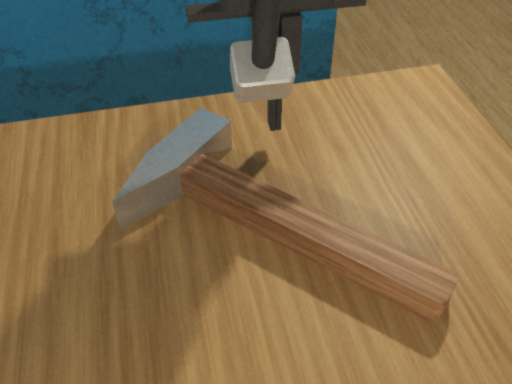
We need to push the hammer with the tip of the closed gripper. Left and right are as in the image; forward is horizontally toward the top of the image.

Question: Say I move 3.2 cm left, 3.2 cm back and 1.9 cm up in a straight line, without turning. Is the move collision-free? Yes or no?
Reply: Yes
